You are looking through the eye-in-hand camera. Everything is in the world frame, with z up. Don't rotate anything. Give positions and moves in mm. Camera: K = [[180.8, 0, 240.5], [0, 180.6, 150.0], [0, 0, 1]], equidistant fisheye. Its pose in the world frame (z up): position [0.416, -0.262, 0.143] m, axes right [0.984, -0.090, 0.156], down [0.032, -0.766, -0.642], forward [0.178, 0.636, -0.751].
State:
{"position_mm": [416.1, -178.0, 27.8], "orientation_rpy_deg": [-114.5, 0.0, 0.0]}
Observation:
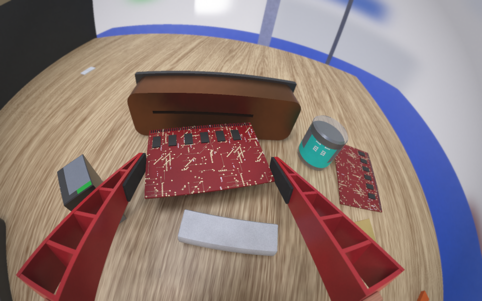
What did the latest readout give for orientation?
[-114.5, 0.0, 0.0]
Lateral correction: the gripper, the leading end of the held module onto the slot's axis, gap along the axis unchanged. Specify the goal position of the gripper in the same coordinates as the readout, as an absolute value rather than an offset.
[416.8, -178.0, 34.6]
